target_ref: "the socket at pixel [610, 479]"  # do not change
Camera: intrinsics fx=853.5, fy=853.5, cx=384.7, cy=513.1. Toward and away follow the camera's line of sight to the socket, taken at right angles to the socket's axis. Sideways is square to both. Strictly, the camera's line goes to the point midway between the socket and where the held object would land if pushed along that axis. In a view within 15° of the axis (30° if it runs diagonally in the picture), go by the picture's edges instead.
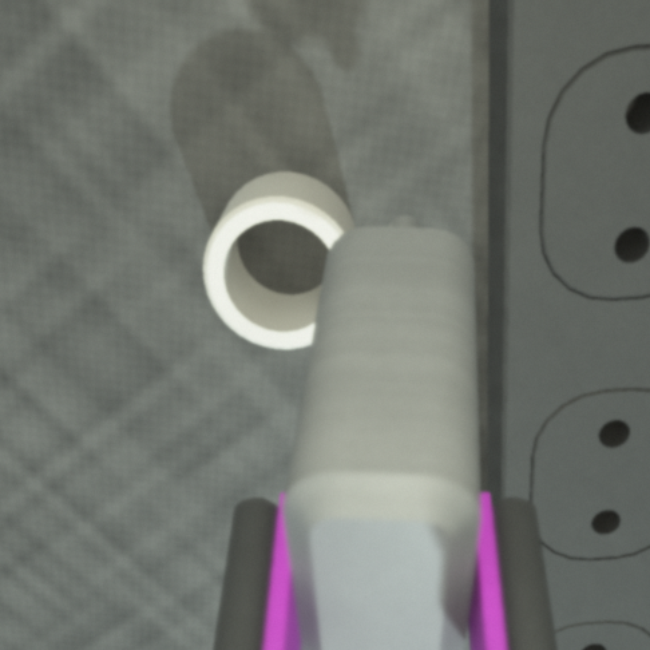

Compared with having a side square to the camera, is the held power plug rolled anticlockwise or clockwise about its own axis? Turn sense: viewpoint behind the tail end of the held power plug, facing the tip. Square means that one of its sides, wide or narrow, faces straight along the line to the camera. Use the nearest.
anticlockwise
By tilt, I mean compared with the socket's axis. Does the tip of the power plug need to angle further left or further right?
Further left
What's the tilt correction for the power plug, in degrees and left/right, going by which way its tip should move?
10° left
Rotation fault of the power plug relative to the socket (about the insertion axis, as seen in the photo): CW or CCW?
CW
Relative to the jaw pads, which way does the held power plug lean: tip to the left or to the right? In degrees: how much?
right, 3 degrees
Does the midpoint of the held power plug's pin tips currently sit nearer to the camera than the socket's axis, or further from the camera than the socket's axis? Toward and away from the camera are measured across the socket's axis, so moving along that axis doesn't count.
nearer
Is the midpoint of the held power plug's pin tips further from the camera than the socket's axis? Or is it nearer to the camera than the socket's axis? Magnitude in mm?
nearer, 52.9 mm
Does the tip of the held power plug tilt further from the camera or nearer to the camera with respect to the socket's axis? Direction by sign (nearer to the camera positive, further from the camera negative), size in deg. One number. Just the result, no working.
13
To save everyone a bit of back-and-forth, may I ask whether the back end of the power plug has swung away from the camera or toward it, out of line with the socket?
Away
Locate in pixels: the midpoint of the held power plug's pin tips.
[403, 287]
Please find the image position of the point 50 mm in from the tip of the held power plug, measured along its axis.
[385, 557]
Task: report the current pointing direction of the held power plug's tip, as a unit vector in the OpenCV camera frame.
[0.05, -0.75, 0.66]
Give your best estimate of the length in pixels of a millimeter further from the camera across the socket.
4.5
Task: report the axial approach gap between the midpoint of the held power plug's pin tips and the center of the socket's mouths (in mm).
13.0 mm
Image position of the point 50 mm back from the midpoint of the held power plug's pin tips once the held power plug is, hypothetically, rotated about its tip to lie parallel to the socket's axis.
[427, 454]
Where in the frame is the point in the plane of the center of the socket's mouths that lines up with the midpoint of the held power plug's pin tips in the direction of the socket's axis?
[400, 261]
